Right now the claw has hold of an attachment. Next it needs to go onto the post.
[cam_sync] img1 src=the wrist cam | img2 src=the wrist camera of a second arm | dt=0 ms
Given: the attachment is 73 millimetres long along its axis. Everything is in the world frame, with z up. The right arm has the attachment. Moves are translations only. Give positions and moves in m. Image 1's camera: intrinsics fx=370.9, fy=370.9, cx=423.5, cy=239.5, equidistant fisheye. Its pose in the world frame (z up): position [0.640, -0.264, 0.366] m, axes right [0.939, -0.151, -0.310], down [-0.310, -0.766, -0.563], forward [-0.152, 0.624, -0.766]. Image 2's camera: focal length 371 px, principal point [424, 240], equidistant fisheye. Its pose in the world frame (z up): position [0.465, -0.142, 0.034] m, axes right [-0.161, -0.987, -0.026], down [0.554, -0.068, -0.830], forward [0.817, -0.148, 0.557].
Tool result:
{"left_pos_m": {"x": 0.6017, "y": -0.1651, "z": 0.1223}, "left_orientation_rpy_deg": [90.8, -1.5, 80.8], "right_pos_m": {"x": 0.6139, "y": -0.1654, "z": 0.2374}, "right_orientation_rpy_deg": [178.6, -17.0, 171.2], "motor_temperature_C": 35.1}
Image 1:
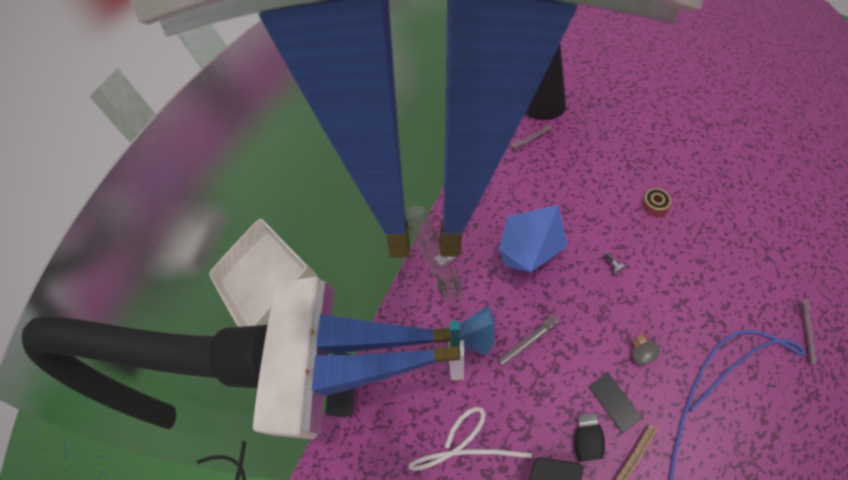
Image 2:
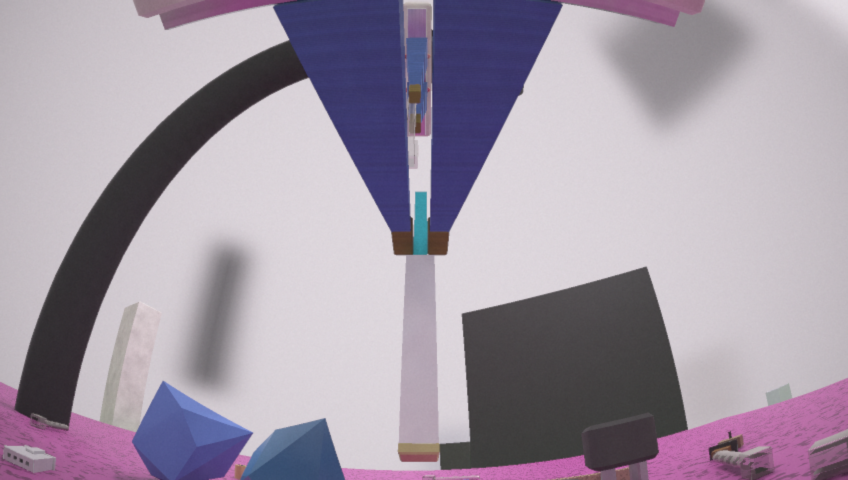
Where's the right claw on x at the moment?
0.6139 m
